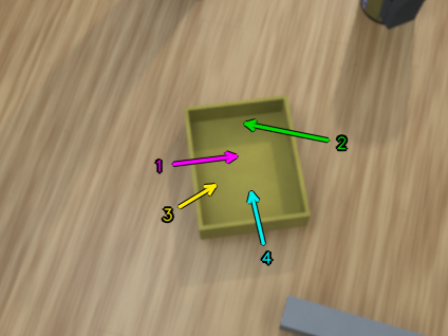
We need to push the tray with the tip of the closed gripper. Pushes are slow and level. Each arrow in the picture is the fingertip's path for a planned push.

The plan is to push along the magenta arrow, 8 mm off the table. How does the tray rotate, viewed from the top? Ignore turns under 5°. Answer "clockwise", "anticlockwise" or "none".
clockwise
